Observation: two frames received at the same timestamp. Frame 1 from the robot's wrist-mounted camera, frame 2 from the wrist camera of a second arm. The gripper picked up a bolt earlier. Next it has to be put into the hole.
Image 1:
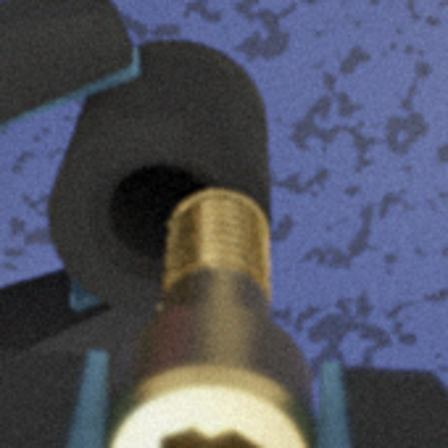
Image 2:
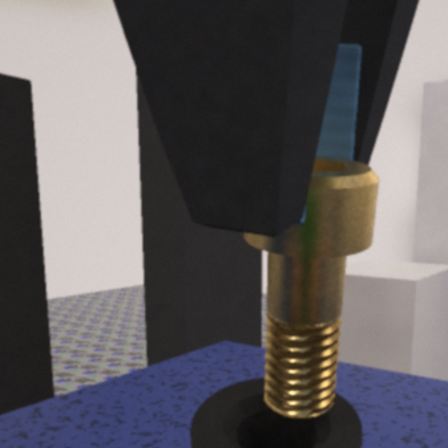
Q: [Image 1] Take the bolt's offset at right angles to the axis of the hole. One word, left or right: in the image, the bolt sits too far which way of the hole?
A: right
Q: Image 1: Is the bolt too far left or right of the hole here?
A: right
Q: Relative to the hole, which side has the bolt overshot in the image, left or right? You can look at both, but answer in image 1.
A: Right
